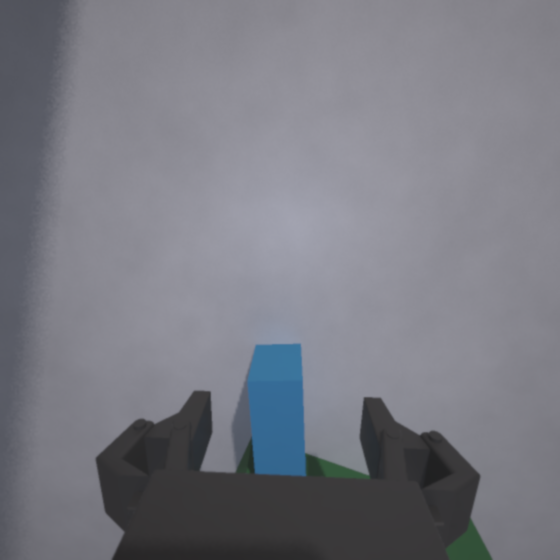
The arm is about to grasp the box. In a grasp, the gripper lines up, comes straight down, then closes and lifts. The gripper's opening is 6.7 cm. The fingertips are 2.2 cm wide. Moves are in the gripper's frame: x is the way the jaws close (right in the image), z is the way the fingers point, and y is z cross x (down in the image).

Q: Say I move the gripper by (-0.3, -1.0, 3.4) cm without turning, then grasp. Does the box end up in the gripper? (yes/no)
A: yes

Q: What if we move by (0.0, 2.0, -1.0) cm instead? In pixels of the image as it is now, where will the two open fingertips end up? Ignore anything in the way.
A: (208, 465) and (362, 473)
